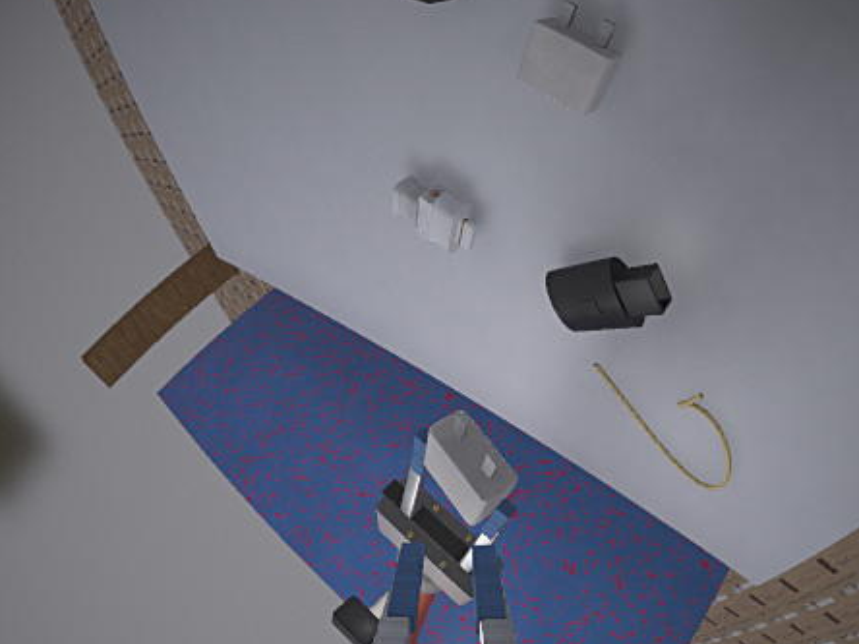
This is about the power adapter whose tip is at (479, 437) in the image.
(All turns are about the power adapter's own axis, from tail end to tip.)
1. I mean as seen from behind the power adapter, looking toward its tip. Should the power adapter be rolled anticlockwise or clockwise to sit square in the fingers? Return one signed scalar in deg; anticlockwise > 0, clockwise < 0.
-12
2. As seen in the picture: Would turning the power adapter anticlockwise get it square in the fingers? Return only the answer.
yes
